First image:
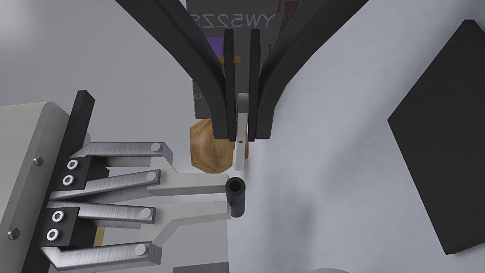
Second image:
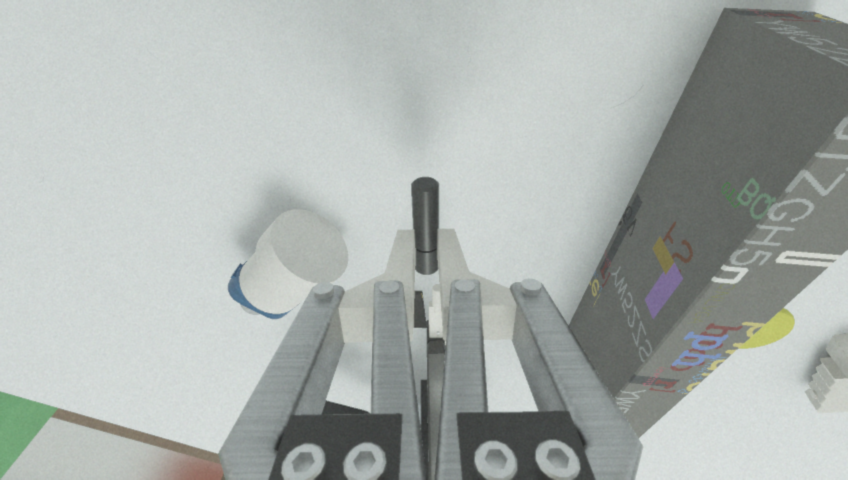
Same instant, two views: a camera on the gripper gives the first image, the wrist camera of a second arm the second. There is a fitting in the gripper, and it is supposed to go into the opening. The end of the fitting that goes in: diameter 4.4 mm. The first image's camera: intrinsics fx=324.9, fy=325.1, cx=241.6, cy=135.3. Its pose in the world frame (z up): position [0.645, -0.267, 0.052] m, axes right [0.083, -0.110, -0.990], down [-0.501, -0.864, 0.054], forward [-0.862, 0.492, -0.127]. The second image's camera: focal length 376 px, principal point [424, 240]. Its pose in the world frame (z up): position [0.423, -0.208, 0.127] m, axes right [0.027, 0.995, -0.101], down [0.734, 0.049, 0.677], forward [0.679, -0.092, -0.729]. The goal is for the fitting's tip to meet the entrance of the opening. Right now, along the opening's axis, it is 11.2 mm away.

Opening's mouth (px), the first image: [235, 186]
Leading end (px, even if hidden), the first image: [238, 166]
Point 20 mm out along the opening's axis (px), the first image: [234, 166]
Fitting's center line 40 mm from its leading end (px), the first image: [242, 107]
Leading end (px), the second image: [437, 287]
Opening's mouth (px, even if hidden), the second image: [426, 267]
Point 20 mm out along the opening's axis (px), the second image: [427, 306]
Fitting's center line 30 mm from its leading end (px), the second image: [437, 336]
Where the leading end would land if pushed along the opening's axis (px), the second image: [438, 264]
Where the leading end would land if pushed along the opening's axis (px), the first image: [238, 177]
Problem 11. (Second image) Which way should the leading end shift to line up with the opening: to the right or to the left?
Left
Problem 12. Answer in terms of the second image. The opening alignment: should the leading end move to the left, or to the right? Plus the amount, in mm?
Left, 4 mm
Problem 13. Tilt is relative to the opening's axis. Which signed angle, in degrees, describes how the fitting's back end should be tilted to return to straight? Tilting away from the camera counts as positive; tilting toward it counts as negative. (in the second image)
-3°
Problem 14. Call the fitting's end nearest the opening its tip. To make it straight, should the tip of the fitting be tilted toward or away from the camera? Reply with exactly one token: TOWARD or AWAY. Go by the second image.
AWAY
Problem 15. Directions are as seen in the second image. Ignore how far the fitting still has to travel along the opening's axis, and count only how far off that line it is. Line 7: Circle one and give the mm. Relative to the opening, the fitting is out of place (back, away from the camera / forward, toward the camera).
Back, away from the camera, 1 mm
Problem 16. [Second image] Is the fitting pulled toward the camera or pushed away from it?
pushed
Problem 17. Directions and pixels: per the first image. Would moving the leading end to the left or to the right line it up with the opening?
Left
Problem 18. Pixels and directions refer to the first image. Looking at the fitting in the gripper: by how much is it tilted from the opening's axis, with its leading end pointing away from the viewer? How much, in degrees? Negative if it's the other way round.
0
